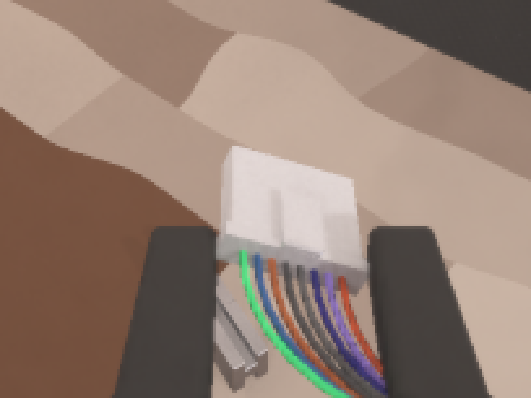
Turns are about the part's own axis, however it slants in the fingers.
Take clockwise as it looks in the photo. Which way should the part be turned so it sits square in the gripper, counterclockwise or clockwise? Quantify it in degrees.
21.6 deg counterclockwise
